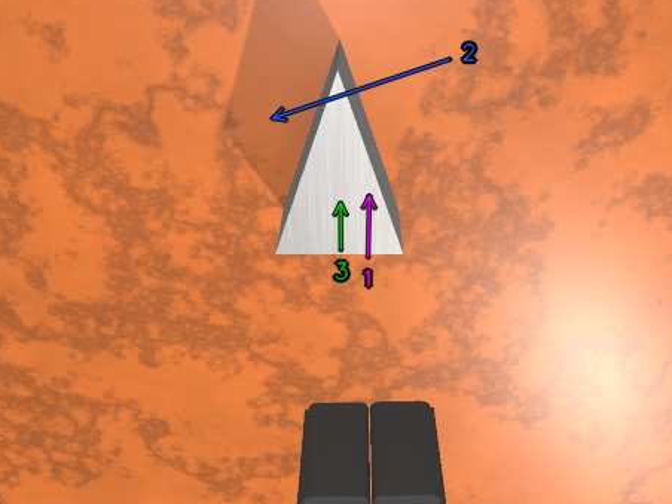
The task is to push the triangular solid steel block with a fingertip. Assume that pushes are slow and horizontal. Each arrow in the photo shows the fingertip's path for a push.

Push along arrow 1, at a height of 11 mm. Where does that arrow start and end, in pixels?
From (368, 257) to (369, 196)

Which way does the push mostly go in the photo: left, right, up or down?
up

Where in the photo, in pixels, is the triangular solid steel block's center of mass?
(339, 177)

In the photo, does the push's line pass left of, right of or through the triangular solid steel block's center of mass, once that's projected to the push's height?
Right of it

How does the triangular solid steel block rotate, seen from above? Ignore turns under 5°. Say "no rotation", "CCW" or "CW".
CCW
